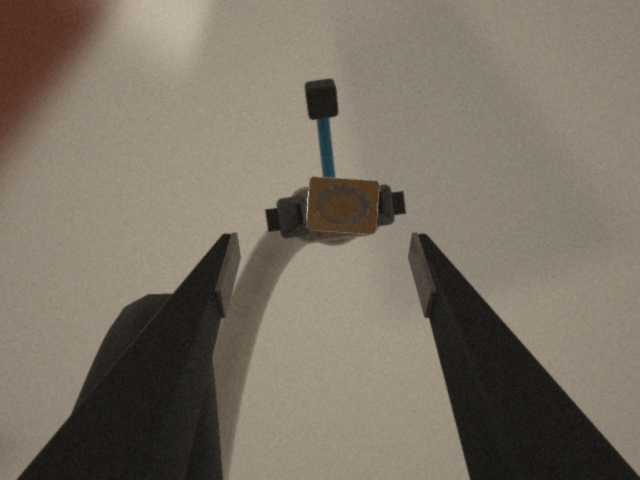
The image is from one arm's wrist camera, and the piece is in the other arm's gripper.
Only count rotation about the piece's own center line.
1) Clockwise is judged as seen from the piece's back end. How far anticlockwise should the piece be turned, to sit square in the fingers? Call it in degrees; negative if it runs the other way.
-11.4
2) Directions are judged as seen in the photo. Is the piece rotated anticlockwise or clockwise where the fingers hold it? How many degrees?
11.4° clockwise
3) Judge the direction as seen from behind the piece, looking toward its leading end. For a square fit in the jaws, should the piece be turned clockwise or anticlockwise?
Clockwise
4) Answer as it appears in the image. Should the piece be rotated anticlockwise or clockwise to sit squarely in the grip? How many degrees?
11.4° anticlockwise
